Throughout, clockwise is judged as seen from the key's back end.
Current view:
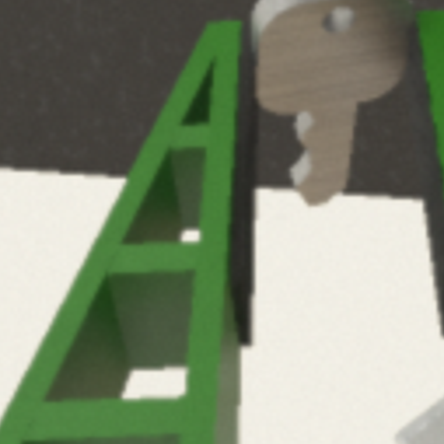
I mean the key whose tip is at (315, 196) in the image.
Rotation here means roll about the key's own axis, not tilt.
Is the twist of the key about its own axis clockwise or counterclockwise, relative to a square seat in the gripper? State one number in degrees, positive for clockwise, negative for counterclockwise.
-13
